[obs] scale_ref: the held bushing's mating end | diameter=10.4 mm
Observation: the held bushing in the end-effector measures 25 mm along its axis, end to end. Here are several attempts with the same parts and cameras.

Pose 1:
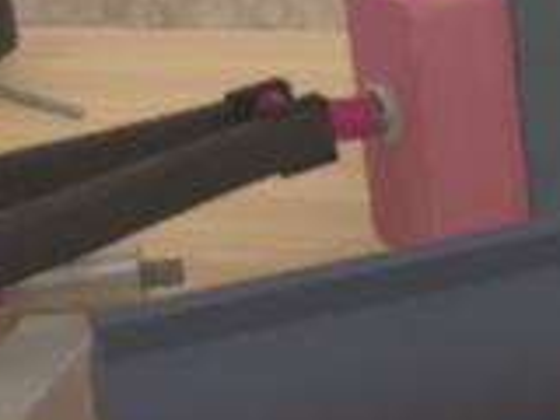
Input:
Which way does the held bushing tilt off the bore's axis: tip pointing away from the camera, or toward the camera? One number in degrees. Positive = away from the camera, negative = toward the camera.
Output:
4

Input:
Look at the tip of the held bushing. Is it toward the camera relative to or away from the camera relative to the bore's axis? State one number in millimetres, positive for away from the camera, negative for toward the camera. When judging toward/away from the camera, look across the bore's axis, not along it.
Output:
0.0

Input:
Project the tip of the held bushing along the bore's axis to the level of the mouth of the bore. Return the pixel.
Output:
[376, 115]

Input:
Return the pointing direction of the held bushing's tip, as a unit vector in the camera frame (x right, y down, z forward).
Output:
[0.86, -0.08, 0.51]

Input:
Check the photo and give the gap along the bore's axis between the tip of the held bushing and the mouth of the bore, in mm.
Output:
3.3 mm

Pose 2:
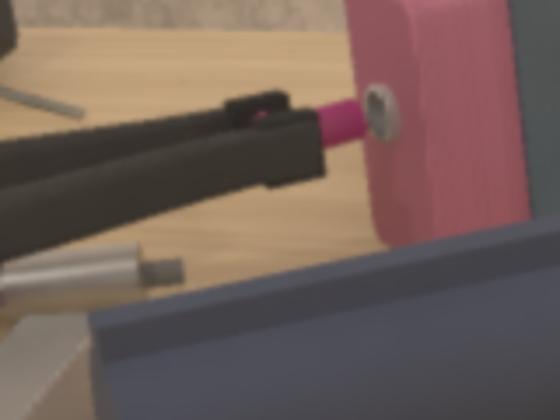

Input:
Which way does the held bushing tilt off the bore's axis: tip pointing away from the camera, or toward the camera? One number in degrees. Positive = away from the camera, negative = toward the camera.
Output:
6

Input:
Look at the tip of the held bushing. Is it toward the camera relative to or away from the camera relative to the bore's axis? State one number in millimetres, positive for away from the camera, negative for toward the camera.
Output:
1.7

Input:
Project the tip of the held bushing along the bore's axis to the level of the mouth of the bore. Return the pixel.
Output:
[373, 114]

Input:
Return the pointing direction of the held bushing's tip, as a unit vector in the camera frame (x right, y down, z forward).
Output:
[0.81, -0.27, 0.52]

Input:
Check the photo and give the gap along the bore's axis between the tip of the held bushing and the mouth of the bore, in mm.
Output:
5.0 mm

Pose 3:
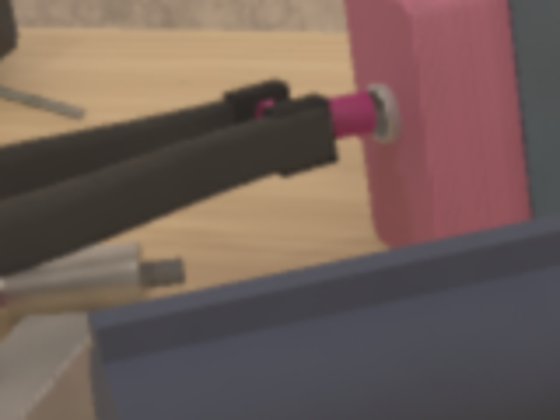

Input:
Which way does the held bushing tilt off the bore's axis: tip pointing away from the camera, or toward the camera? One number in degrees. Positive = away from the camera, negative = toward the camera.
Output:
-2

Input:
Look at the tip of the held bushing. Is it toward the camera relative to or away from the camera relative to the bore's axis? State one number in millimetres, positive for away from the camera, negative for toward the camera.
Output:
-0.9

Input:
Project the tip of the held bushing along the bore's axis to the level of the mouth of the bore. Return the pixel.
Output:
[377, 109]

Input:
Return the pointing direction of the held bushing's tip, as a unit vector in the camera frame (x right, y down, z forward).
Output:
[0.89, -0.21, 0.40]

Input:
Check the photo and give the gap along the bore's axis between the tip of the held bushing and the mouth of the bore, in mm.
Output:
2.6 mm

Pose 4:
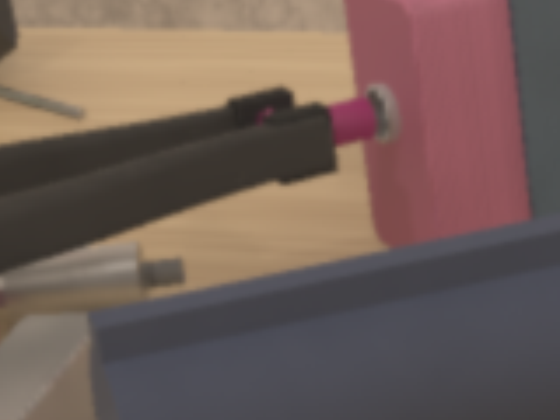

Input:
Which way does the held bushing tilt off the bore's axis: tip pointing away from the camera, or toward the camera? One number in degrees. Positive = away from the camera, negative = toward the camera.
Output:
0

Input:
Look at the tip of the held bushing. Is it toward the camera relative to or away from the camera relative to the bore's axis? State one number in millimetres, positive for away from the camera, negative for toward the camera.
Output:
0.0

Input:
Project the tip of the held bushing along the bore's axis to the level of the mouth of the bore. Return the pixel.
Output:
[376, 115]

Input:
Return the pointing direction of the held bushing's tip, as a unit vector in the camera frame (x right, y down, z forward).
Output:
[0.87, -0.25, 0.43]

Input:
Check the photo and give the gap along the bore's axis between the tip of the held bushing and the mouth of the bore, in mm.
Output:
2.7 mm

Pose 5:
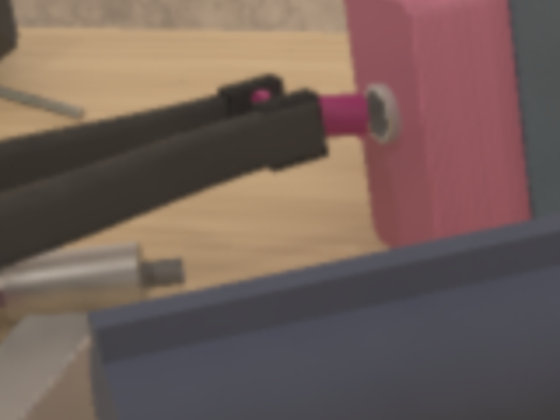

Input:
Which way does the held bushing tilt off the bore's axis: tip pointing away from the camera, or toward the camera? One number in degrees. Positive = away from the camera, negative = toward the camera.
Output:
-6

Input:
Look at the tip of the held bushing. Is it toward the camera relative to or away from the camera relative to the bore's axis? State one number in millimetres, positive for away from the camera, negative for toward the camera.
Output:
4.7

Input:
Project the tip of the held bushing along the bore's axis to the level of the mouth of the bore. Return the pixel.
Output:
[368, 112]

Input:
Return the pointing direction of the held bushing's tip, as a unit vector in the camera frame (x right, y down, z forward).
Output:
[0.94, -0.10, 0.34]

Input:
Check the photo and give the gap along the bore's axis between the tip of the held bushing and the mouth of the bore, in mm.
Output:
1.6 mm

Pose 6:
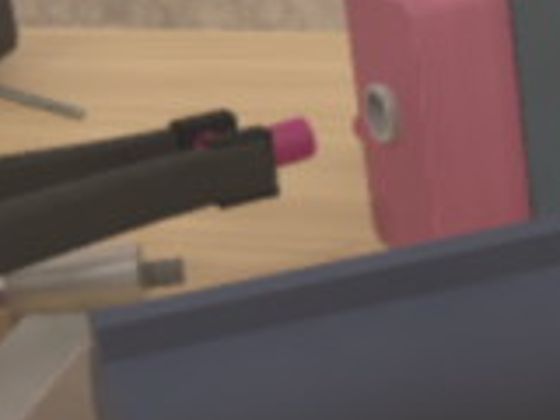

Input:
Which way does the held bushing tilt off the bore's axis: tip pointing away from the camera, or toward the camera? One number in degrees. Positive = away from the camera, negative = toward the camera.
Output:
7

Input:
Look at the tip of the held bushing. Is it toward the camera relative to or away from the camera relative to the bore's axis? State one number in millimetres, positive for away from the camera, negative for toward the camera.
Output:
2.5

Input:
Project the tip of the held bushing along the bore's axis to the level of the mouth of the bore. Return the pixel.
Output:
[373, 120]

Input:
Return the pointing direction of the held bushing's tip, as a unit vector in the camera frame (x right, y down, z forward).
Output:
[0.80, -0.28, 0.53]

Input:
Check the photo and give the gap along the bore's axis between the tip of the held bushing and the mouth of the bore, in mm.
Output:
18.4 mm
